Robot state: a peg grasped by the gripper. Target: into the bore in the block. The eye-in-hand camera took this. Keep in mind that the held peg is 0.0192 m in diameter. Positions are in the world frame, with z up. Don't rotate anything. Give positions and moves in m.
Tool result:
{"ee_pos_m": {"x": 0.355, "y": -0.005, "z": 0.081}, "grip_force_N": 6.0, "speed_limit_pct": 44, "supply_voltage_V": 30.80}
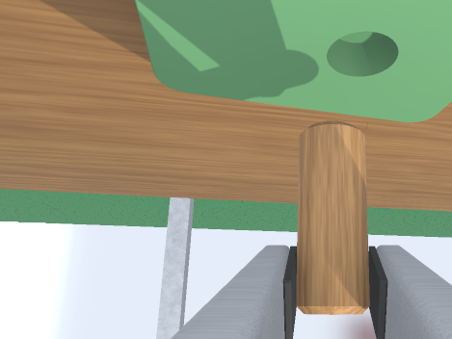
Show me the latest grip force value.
6.0 N

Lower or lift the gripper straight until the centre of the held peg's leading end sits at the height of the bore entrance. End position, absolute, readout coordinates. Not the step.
{"x": 0.355, "y": -0.005, "z": 0.056}
